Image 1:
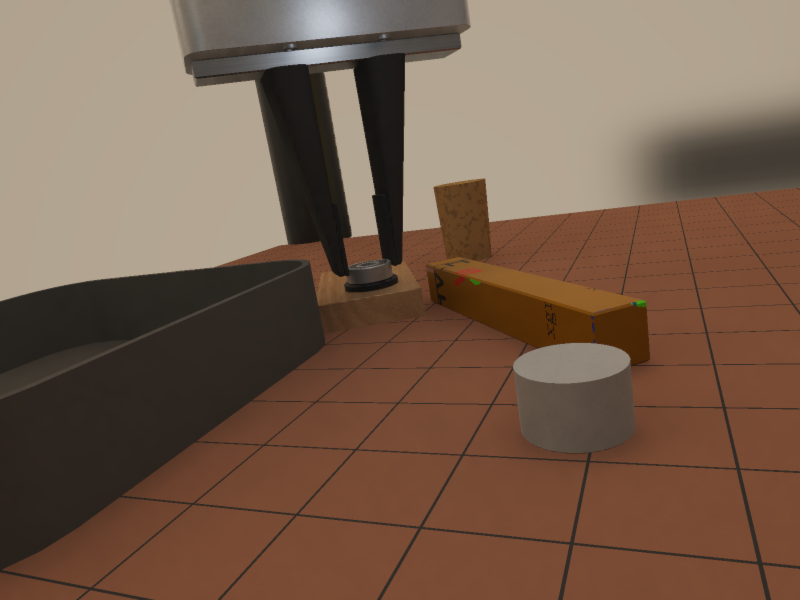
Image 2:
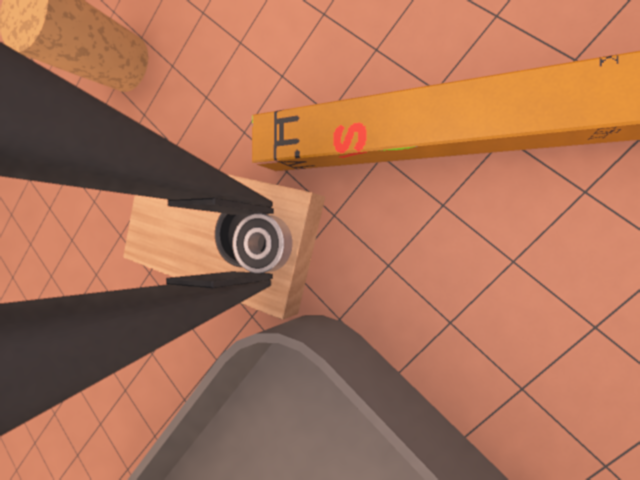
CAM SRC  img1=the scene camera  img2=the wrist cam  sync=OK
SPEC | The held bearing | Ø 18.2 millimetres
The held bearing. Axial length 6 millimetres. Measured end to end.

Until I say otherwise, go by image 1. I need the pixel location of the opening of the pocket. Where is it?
[370, 279]
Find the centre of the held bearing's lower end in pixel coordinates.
[370, 278]
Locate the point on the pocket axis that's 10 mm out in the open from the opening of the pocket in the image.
[366, 256]
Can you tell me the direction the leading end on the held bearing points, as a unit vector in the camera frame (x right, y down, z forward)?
[0.16, 0.96, 0.22]
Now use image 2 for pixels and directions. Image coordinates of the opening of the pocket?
[240, 233]
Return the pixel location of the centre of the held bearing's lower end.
[267, 243]
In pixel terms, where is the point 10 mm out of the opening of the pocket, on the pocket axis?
[221, 232]
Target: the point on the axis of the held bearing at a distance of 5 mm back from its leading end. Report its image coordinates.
[258, 243]
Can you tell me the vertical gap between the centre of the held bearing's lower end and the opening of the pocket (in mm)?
2.7 mm
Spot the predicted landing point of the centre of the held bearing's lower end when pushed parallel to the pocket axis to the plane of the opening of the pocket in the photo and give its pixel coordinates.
[271, 243]
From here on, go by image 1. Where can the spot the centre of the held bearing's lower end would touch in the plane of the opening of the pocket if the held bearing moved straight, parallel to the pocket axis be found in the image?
[371, 285]
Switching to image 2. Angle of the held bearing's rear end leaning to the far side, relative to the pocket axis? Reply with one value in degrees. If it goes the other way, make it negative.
0
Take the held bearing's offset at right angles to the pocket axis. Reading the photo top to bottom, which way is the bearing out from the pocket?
Toward the bottom
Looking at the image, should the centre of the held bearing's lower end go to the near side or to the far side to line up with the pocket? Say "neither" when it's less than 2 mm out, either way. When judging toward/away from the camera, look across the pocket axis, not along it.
far side
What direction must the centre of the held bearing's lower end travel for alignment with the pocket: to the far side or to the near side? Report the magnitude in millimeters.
far side, 12.3 mm
